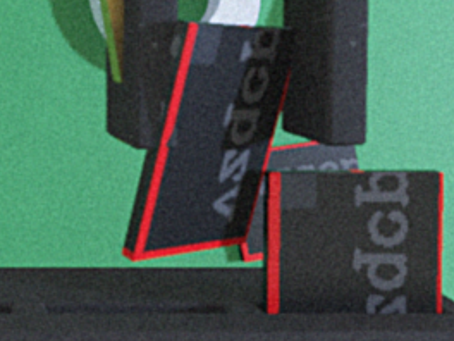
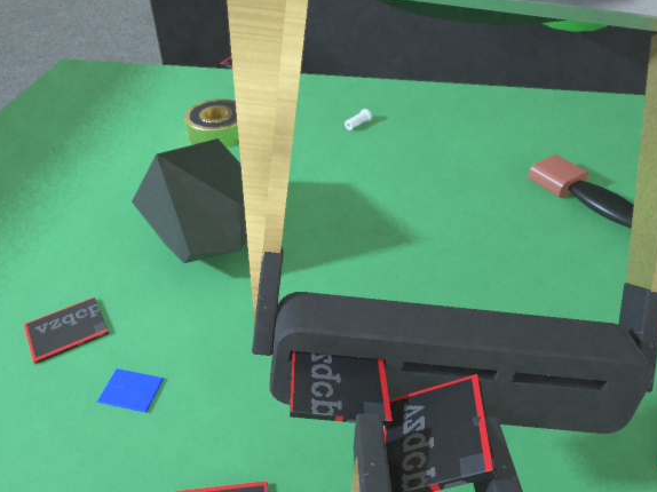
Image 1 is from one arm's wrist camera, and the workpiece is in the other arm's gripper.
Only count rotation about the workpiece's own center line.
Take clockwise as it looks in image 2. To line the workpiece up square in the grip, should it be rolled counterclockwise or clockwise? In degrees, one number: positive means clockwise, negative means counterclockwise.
28

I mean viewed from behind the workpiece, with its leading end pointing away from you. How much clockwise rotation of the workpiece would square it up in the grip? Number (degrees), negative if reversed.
28

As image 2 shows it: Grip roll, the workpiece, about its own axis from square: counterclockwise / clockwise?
Counterclockwise

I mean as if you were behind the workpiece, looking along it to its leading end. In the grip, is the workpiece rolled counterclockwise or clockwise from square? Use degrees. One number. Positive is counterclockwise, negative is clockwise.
28
